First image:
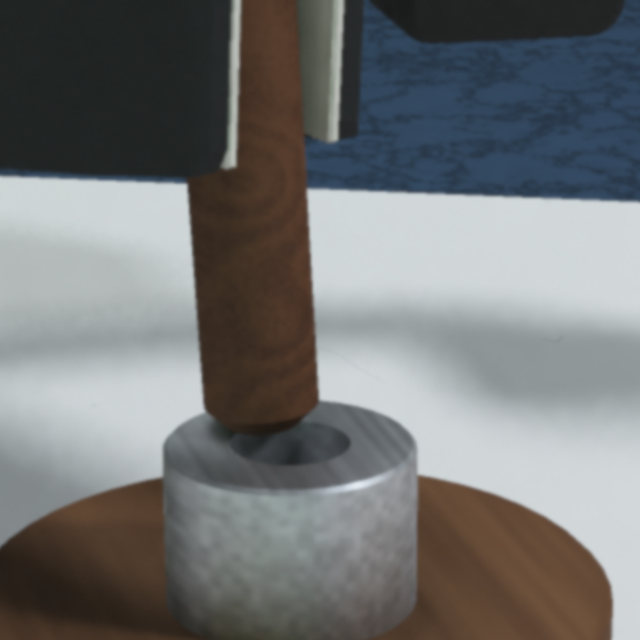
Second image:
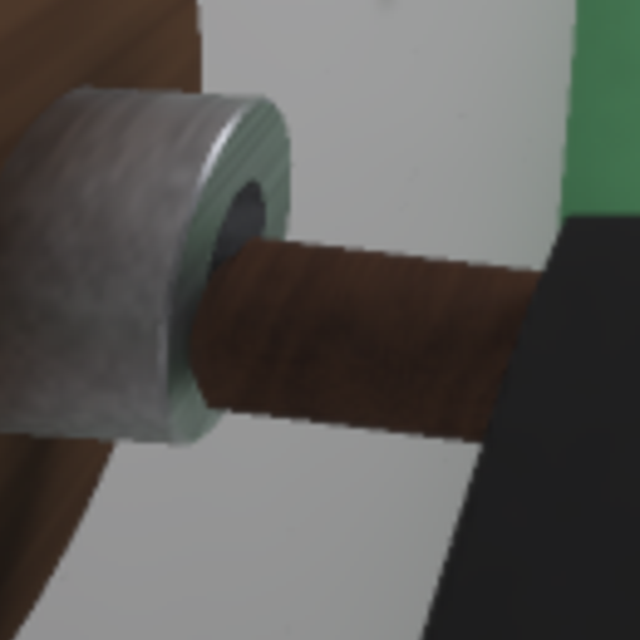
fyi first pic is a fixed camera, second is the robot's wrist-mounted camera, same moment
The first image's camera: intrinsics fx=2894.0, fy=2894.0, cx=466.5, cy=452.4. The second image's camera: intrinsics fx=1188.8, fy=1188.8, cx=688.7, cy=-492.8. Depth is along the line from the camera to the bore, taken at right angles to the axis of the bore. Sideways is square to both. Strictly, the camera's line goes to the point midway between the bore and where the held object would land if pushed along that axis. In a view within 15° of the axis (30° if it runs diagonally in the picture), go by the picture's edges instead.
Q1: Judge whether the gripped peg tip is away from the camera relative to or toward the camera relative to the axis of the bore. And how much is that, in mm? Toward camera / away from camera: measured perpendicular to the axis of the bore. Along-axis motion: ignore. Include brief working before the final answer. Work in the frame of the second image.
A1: The second image: tip at (210, 317), bore at (236, 259)
The first image: tip at (262, 421), bore at (290, 442)
Let g be the gap along the axis, d the offset away from the second image's camera, and s the offset downward in the second image
s ≈ 3.6 mm
In the second image it looks -0.9 mm out along the axis: 0.94 g + 0.34 d - 0.01 s = -0.9
In the first image it looks 1.9 mm out along the axis: 0.93 g - 0.35 d + 0.11 s = 1.9
Solving: g = 0.3 mm, d = -3.4 mm
Answer: 3.4 mm toward

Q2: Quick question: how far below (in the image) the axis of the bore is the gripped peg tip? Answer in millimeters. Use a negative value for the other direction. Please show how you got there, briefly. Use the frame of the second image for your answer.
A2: Tip at (210, 317), bore at (236, 259)
Gap along the axis ≈ 0.3 mm
Pushed straight in, it lands at (206, 317)
Its miss has a component of 59.7 px down in the image
Scale that way ≈ 16.72 px/mm
Offset = 59.7 / 16.72 = 3.6 mm
Answer: +3.6

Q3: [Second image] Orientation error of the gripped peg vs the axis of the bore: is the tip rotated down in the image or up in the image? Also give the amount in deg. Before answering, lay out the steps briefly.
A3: Tip at (210, 317)
10 mm back along its center line: (348, 334)
If it were straight, that would be at (348, 326)
The difference has a component of 7.8 px down in the image
At about 17.44 px/mm, that's 7.8 / 17.44 = 0.4 mm
Its back end leans asin(0.4 / 10) = 2° that way, so its tip points up in the image
Answer: 2° up

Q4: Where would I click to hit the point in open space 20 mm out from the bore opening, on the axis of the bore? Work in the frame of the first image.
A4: (288, 221)

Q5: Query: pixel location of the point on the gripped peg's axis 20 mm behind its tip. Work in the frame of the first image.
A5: (248, 203)

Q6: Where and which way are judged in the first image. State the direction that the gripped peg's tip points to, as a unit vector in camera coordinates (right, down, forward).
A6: [0.03, 0.92, 0.39]

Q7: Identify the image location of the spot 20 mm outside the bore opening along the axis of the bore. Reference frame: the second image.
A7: (499, 276)

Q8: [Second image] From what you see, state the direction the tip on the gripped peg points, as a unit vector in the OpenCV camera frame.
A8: [-1.00, -0.08, 0.06]

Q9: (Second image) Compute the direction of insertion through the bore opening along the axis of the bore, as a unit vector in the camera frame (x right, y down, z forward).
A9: [-1.00, -0.03, 0.06]

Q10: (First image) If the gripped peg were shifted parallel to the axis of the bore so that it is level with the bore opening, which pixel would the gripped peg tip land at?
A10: (262, 424)
